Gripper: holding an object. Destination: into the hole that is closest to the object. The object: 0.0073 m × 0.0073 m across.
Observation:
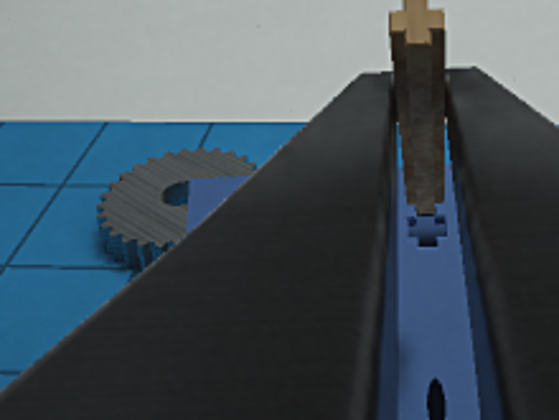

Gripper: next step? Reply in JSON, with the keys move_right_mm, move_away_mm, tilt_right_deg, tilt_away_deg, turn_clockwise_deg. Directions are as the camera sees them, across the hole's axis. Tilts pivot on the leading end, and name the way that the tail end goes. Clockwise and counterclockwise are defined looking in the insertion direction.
{"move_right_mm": -0.2, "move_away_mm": 0.0, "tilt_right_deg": 0, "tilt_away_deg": -1, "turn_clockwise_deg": 0}
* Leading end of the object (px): [425, 195]
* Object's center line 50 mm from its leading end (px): [420, 90]
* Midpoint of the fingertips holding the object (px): [420, 94]
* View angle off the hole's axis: 15°
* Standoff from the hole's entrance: 22.0 mm
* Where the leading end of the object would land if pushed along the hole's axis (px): [427, 227]
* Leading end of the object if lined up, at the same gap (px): [424, 195]
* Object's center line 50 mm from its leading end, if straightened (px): [419, 93]
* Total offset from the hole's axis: 0.2 mm
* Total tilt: 1°
